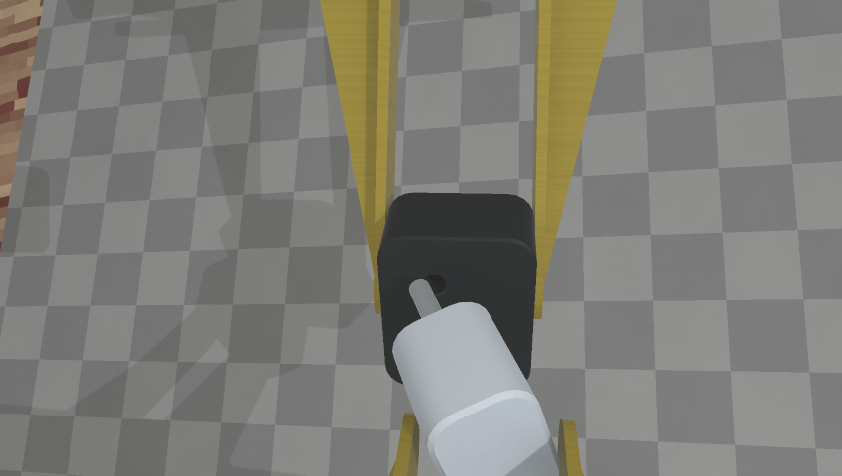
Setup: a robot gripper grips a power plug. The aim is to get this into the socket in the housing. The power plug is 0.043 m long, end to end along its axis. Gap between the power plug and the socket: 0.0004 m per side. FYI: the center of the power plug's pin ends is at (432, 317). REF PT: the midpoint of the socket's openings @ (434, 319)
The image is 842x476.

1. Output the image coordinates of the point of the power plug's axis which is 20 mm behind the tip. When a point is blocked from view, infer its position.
(461, 379)

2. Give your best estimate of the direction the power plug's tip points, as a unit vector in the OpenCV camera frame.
[-0.27, -0.52, 0.81]

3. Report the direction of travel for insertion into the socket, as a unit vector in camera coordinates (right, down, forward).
[0.09, -0.53, 0.84]

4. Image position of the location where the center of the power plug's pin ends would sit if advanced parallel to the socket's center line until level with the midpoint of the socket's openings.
(433, 306)

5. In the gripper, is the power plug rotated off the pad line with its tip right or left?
Left

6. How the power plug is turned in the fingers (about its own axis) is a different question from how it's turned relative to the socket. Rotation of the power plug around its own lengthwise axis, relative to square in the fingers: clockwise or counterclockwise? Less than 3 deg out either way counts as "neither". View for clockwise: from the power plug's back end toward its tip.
Counterclockwise

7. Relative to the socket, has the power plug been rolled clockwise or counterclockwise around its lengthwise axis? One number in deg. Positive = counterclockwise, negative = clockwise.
17.2

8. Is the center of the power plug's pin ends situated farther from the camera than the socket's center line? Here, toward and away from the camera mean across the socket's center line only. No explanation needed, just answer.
No

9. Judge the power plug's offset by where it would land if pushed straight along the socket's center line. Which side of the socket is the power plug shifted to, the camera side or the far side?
The camera side, 4 mm.
